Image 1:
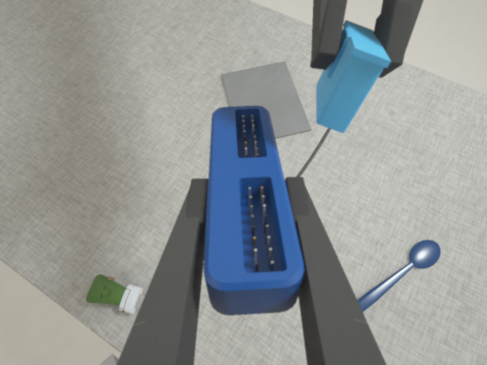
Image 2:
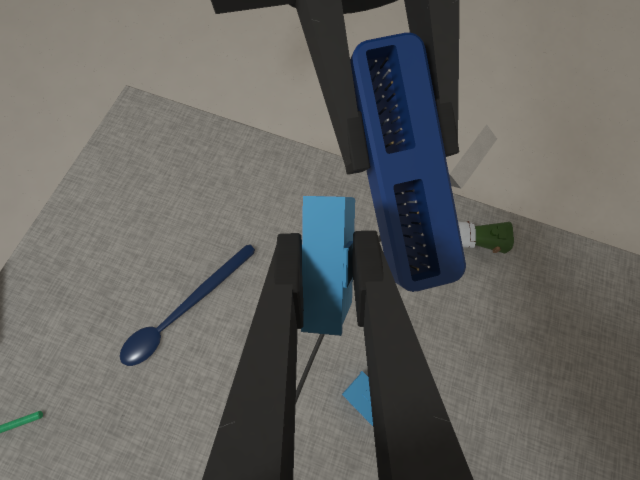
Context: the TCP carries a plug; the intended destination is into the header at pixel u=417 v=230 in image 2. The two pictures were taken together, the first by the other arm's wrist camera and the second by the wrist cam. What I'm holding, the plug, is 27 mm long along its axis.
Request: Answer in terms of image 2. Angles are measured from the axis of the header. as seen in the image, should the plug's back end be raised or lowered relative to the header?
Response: it should be raised.

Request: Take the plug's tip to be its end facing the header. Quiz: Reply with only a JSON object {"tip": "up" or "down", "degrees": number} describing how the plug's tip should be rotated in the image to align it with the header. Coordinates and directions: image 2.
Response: {"tip": "down", "degrees": 3}

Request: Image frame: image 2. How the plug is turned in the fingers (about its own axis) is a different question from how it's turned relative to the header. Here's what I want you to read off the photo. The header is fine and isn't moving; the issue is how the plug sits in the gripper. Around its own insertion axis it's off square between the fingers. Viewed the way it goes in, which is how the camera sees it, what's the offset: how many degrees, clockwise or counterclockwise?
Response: 3 degrees clockwise

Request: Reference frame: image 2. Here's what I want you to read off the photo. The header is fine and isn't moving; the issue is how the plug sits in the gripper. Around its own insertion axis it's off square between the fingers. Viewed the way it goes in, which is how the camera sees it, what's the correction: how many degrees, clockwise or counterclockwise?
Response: 3 degrees counterclockwise

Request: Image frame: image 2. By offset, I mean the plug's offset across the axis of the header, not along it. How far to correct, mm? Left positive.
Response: -31 mm

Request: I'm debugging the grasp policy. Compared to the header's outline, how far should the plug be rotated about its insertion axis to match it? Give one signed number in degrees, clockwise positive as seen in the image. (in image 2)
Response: -14°

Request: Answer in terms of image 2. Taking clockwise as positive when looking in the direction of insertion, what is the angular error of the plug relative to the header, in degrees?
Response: 14°

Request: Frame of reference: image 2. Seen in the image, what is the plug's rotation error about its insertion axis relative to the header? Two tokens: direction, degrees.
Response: clockwise 14

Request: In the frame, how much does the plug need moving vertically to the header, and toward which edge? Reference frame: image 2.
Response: 6 mm, toward the top edge

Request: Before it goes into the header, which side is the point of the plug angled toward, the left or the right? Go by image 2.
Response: It's angled toward the right.
